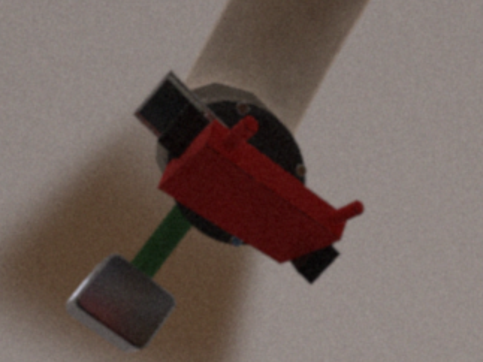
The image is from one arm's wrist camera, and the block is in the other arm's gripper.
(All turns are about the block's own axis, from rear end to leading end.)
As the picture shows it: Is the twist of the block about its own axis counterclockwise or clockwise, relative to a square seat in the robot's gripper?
counterclockwise

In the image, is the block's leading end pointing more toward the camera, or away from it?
toward
